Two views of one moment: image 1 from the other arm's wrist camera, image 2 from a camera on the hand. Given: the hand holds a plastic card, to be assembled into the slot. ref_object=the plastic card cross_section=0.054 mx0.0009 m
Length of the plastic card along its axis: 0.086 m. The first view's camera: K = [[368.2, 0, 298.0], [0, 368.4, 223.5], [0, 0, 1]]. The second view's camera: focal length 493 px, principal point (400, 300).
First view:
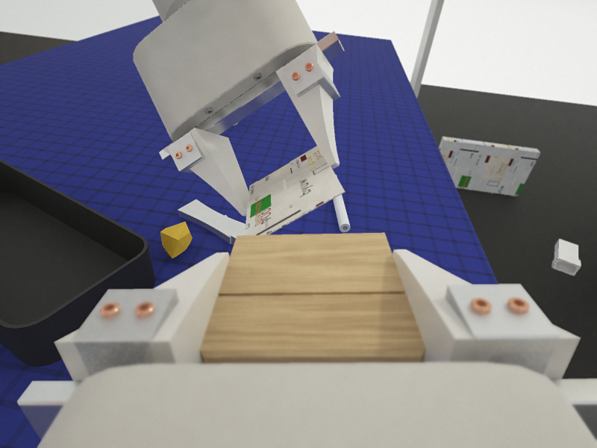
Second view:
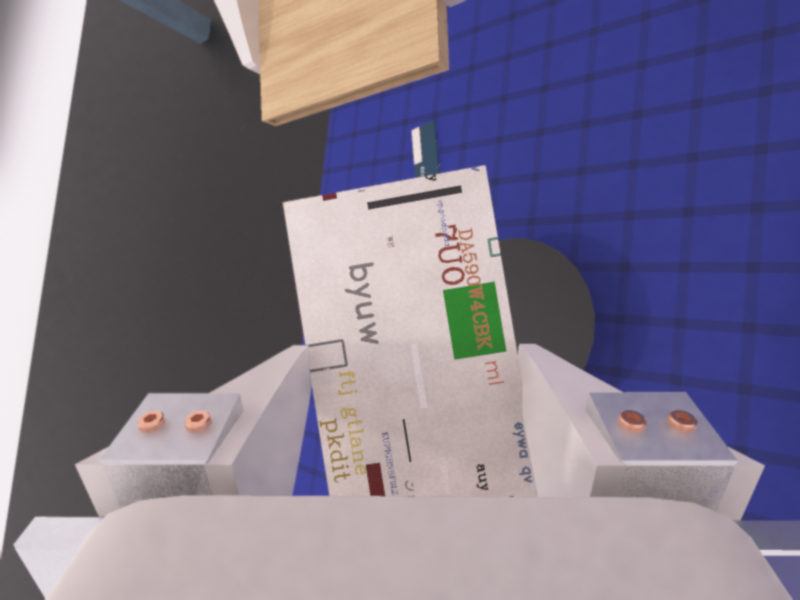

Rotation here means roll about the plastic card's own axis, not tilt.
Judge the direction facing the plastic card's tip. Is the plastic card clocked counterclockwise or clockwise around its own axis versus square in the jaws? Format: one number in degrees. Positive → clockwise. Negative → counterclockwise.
3

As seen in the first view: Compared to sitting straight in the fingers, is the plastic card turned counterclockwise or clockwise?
clockwise
